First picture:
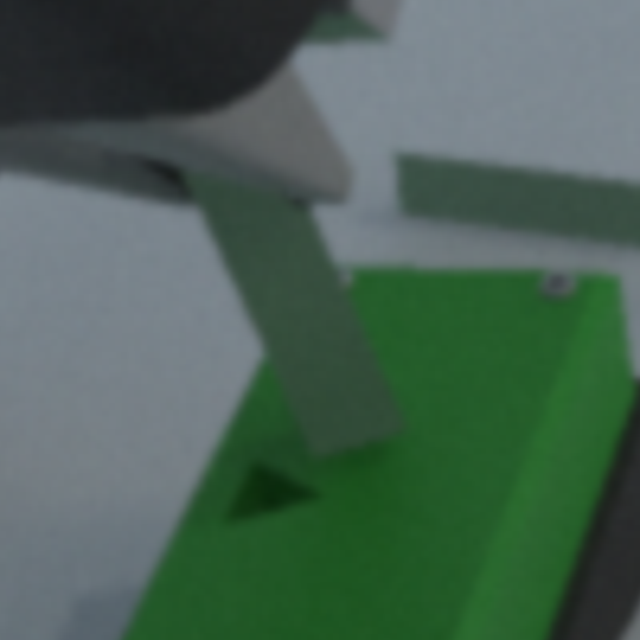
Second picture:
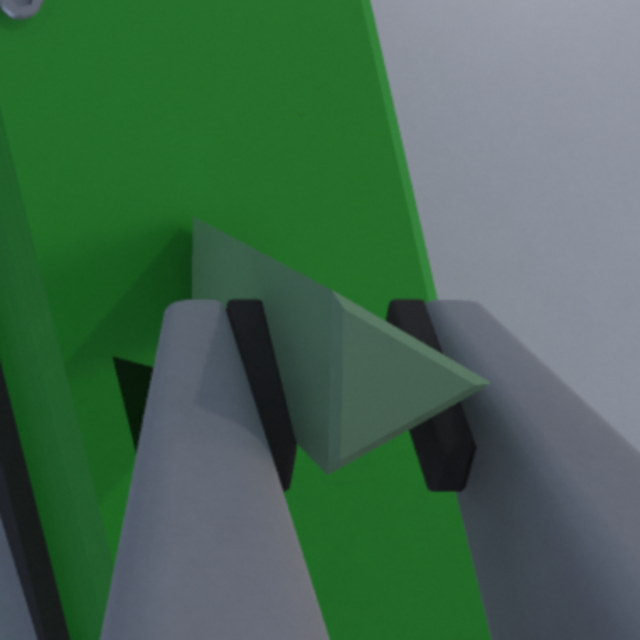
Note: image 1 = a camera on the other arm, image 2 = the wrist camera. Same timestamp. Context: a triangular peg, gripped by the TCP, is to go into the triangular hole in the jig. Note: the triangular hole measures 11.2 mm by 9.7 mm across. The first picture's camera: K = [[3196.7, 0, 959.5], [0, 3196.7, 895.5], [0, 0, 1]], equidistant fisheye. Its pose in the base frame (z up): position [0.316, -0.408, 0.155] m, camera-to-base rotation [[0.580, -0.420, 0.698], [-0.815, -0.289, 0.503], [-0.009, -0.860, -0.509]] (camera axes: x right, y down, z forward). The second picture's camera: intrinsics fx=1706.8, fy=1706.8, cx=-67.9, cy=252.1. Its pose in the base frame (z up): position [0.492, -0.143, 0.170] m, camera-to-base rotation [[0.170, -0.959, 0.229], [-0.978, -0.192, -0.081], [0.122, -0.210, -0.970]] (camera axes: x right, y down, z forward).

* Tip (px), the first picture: [364, 432]
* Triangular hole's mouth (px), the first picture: [266, 493]
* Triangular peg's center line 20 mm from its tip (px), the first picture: [294, 278]
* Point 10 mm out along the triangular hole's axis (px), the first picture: [247, 416]
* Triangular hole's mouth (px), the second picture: [162, 408]
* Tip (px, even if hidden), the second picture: [226, 276]
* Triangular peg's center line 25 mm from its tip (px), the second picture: [286, 317]
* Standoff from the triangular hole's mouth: 0.9 mm
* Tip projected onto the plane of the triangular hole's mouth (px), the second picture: [222, 275]
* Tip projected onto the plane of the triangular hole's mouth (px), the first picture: [365, 438]
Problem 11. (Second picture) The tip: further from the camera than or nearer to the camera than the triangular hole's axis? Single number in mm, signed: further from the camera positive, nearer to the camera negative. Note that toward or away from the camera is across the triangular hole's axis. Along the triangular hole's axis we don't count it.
+2.0
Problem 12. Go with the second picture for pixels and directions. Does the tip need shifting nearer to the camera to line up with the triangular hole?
Yes
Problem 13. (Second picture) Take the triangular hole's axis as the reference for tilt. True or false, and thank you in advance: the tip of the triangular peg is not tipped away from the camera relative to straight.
False
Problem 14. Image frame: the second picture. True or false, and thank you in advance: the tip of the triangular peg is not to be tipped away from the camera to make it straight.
True
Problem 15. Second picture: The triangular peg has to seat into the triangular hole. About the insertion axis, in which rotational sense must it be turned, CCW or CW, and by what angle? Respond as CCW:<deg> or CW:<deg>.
CCW:14.1
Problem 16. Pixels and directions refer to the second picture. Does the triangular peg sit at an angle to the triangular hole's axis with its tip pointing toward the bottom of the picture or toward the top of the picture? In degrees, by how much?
6.1° up
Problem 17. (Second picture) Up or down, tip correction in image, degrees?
Down 6.1°
